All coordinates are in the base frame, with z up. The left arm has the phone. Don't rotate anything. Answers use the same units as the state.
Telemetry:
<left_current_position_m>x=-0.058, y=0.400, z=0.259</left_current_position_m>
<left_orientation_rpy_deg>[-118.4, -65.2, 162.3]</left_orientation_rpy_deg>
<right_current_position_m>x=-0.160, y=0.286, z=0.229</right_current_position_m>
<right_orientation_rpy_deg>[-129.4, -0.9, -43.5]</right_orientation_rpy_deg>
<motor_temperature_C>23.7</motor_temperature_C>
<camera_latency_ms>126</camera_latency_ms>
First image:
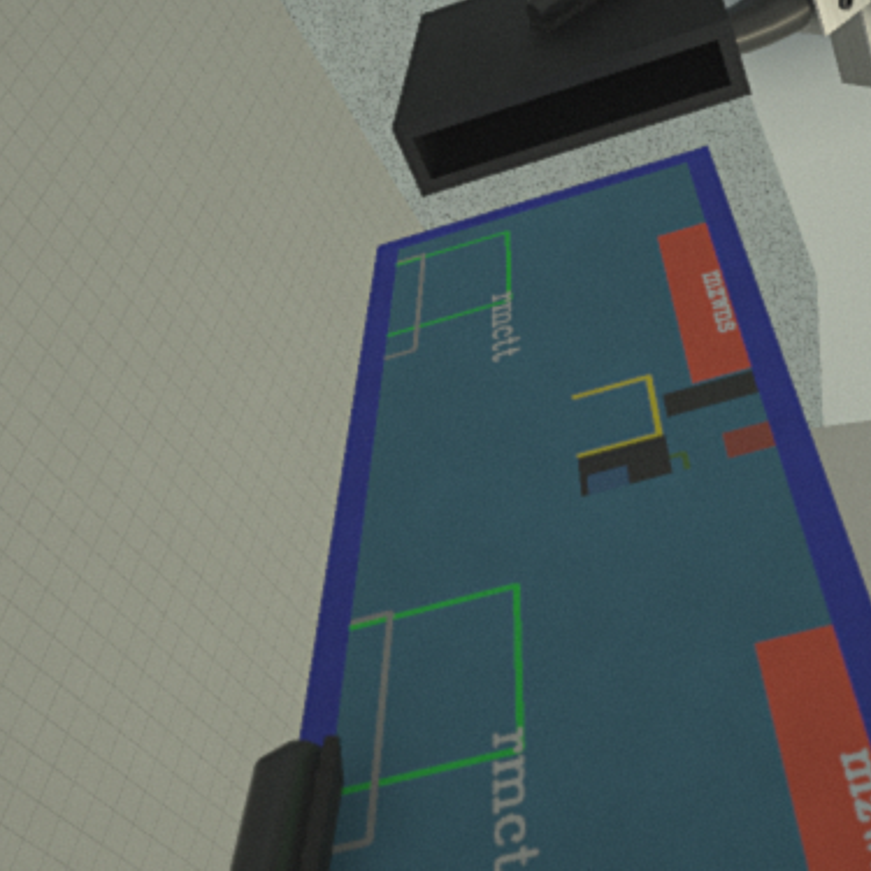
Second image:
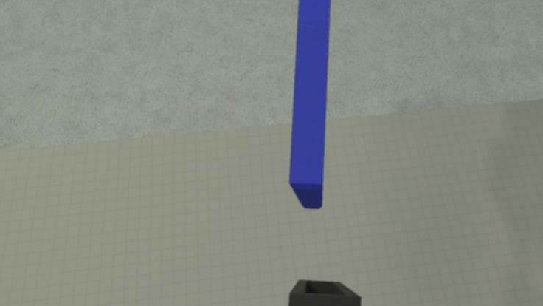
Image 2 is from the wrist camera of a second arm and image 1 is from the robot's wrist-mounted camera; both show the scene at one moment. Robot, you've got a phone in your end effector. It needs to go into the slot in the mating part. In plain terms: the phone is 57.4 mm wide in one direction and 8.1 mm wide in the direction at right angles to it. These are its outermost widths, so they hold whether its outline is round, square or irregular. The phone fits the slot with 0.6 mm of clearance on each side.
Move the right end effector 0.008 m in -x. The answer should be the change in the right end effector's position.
x=-0.008, y=0.000, z=0.000
